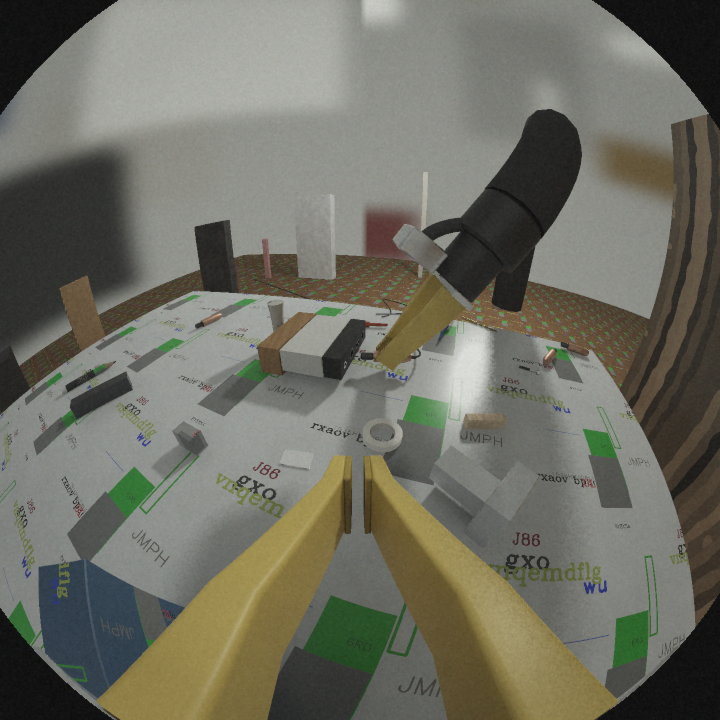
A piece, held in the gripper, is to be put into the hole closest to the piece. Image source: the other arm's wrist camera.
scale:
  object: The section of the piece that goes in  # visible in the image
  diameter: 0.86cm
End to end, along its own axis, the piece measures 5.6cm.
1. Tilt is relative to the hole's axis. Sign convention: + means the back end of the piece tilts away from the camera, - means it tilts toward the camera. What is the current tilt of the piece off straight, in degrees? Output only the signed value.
+10.3

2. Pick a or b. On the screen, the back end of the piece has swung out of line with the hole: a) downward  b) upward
b

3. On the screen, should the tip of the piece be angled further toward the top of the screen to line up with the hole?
Yes
